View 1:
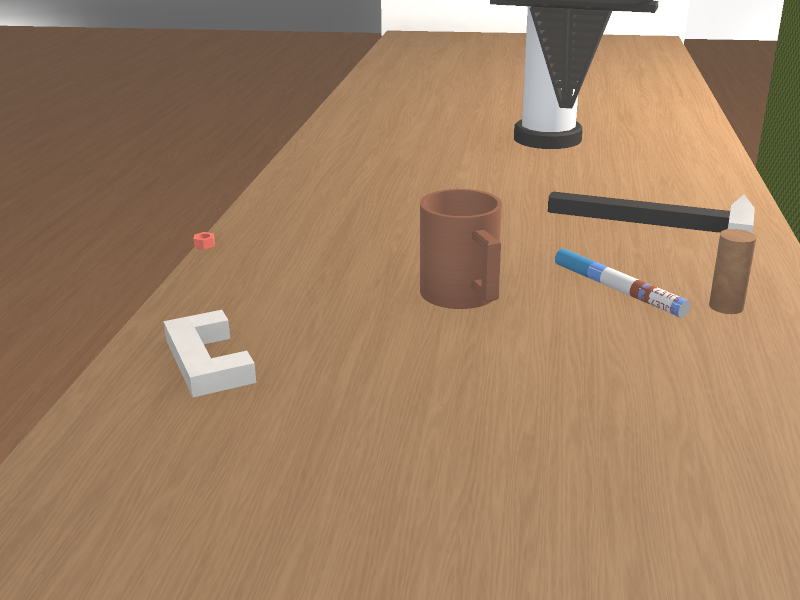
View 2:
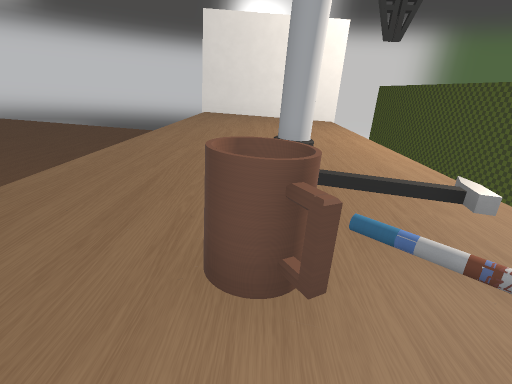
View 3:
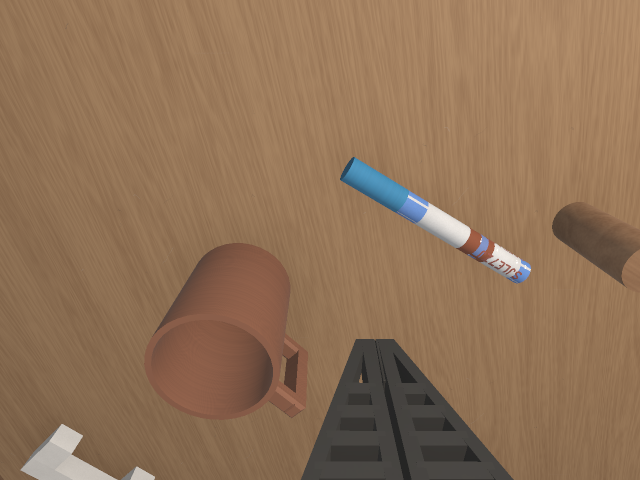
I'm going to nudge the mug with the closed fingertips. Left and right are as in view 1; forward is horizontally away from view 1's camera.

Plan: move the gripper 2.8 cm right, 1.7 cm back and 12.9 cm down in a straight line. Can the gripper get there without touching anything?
Yes
